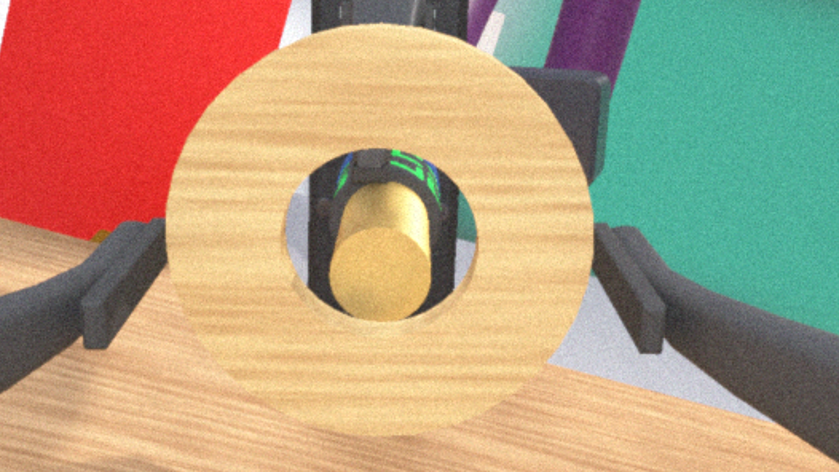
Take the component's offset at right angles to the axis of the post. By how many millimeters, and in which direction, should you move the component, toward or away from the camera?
7.4 mm away from the camera

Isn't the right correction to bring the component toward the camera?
No
